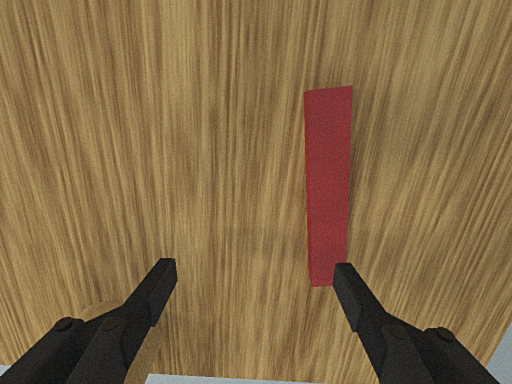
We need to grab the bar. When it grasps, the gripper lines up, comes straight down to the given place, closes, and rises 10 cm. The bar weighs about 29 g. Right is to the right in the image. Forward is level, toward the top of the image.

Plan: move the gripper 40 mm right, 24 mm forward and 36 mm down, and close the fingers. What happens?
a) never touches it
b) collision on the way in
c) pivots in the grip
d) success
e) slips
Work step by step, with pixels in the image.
Open fingertips: [258, 199] and [386, 202]
Their height above the table: 6 mm
Way in: clear.
The fingers overlap it by 6 mm from their tips.
Width at the pads: 22 mm
Once gripped, the pads press on it about 5° from head-on.
Weight: about 29 g
Center of mass: [326, 197], 2 mm horizontally from the middle of where it's gripped
The pads can hold that.
Answer: d
